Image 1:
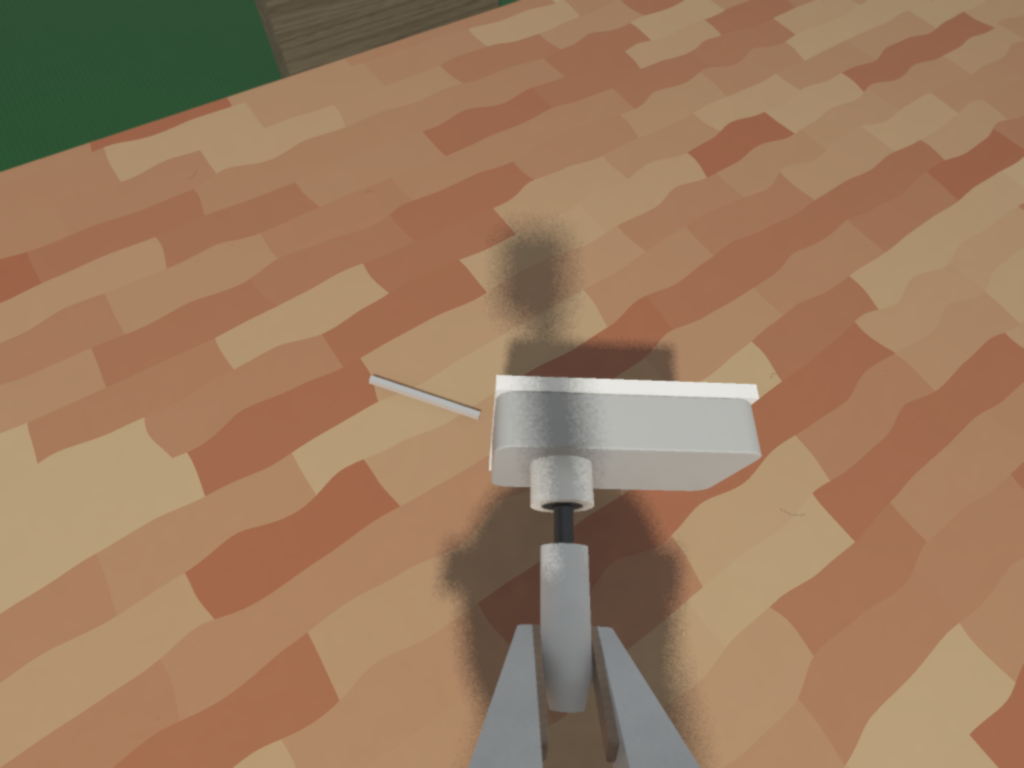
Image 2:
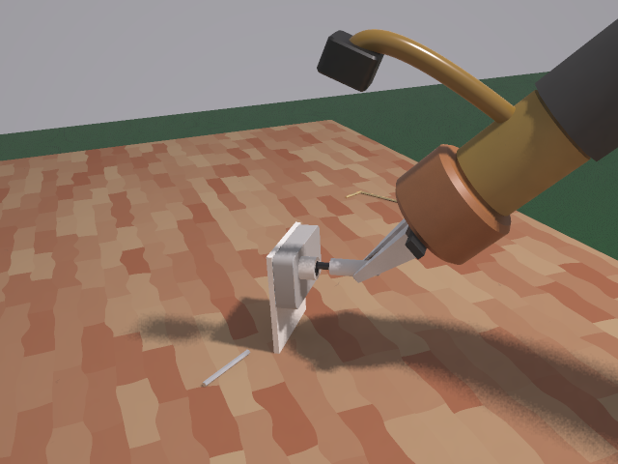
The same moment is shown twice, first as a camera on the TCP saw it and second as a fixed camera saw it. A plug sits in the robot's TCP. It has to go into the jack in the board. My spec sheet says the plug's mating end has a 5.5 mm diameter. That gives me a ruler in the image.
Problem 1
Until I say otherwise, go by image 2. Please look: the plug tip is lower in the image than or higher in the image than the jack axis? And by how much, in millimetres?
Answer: higher, 2.4 mm
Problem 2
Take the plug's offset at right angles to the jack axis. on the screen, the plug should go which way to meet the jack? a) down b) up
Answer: a
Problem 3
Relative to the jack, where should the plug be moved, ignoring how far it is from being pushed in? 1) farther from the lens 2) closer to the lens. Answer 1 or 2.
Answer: 1
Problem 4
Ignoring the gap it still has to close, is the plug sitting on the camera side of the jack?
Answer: Yes
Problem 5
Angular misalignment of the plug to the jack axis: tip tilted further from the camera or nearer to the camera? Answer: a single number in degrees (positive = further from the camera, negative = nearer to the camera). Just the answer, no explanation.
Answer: +1
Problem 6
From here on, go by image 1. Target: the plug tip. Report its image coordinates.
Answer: (563, 504)
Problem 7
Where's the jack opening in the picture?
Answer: (562, 506)
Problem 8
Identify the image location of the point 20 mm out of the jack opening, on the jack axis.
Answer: (564, 583)
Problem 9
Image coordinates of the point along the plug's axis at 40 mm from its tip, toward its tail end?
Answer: (566, 672)
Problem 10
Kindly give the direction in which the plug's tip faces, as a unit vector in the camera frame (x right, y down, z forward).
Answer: [0.03, -0.90, 0.43]
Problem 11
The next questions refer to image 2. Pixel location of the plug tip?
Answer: (317, 265)
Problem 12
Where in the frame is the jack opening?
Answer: (317, 268)
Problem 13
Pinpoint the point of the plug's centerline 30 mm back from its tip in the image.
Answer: (356, 268)
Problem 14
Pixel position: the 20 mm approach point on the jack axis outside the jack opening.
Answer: (343, 270)
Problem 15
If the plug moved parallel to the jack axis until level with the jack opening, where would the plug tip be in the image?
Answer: (316, 265)
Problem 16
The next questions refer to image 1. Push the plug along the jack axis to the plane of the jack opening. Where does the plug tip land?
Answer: (563, 504)
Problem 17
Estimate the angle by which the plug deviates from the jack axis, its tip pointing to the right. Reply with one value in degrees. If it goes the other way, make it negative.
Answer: +1
